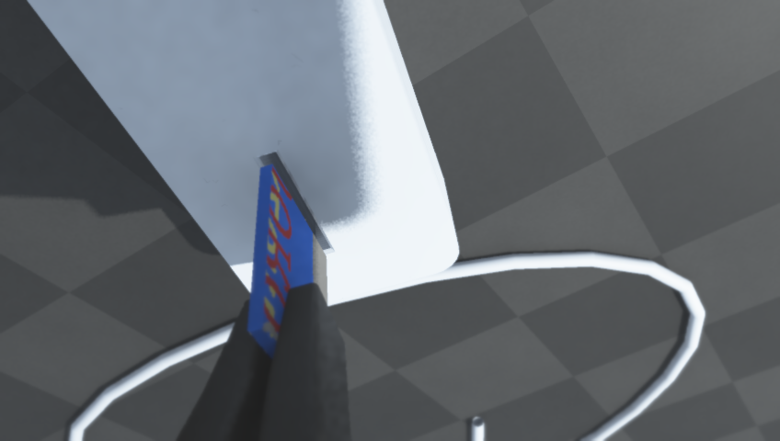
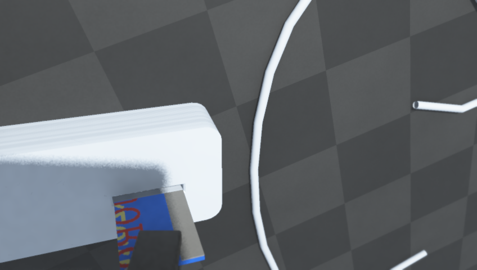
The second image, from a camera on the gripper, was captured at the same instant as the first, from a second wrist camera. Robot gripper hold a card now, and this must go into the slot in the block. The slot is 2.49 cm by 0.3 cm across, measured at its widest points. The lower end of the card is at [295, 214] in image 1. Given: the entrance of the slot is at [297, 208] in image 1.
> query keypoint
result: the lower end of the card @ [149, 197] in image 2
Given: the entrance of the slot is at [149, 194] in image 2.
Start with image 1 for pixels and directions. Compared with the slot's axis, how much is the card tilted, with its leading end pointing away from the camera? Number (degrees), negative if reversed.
0
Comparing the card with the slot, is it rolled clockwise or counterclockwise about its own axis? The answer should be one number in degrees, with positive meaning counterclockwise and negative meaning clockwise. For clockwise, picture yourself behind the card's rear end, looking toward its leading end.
0
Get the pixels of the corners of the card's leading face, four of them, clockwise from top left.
[260, 166], [272, 163], [326, 255], [316, 258]
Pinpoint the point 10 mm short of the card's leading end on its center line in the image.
[295, 257]
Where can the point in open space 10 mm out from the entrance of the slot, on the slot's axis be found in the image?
[296, 250]
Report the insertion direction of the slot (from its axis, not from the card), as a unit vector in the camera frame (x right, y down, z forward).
[-0.09, -0.71, 0.70]
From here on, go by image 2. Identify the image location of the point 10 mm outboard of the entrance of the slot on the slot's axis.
[153, 213]
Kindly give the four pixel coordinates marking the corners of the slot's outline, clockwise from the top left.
[112, 198], [183, 185], [184, 191], [113, 204]
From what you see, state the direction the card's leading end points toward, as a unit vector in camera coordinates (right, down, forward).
[-0.31, -0.50, 0.81]
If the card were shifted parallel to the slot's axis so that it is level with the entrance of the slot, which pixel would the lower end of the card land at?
[149, 195]
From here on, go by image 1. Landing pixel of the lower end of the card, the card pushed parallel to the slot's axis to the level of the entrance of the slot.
[295, 208]
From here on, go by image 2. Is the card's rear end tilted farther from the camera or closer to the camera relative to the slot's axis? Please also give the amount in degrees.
0°
